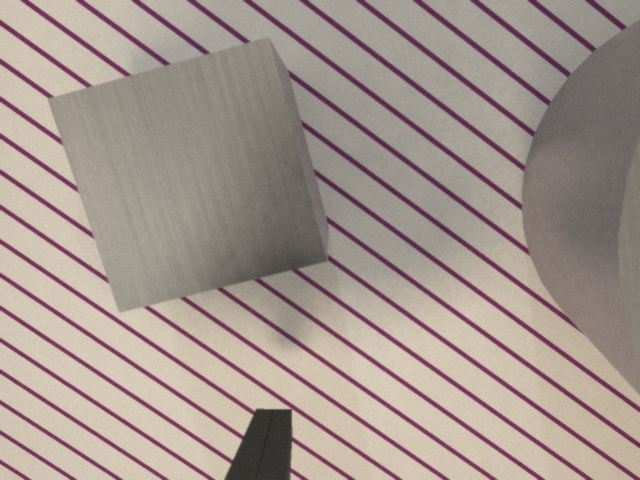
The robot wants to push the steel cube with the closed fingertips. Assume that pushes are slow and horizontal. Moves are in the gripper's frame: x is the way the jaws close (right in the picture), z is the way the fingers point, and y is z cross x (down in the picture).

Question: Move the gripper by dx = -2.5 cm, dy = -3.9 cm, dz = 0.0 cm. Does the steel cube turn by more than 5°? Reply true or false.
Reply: true
